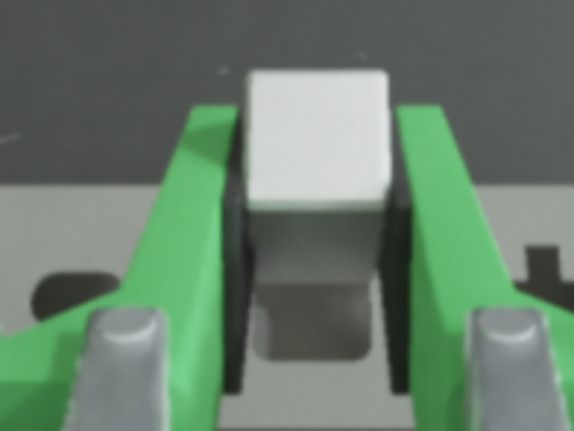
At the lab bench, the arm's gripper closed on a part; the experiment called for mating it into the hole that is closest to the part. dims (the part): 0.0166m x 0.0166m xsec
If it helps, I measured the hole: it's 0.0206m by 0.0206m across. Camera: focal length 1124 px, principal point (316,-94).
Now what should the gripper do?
It's lined up and straight, so push it straight in.
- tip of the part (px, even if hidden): (316,224)
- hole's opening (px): (312,298)
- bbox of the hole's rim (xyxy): [251, 239, 372, 361]
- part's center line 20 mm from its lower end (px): (316,180)
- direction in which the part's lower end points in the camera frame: [0.00, 0.52, 0.85]
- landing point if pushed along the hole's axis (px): (316,292)
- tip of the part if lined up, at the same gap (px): (311,231)
